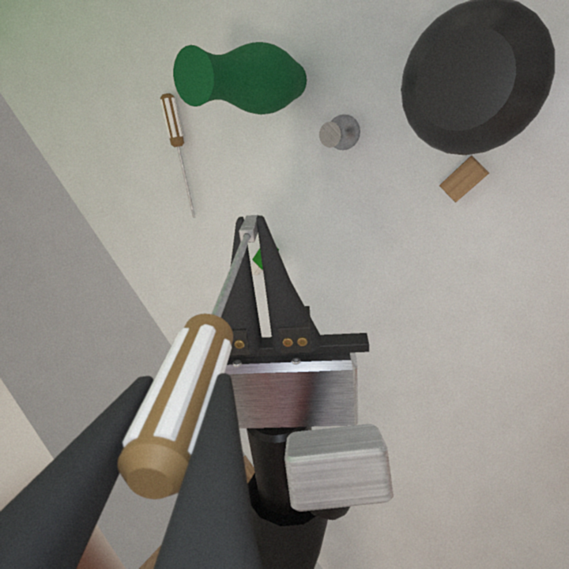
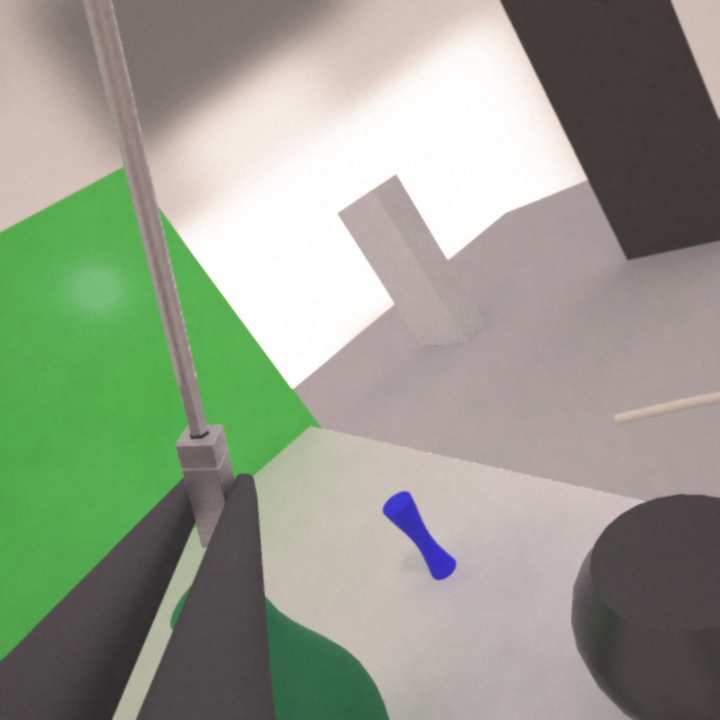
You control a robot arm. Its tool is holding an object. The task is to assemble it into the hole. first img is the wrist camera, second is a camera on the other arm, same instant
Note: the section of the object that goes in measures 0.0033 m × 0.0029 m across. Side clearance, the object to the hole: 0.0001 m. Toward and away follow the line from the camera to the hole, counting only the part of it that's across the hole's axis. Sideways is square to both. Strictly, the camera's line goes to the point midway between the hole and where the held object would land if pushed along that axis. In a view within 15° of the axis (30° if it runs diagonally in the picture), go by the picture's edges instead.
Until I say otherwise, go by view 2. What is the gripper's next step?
It's lined up and straight, so slide it straight in.
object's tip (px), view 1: (246, 236)
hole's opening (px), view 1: (246, 236)
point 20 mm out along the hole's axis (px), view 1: (240, 252)
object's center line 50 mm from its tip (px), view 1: (227, 284)
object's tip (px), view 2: (198, 431)
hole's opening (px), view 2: (199, 433)
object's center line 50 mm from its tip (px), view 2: (125, 119)
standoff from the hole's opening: 0.4 mm
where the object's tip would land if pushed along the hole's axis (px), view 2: (199, 433)
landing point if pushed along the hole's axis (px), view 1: (246, 236)
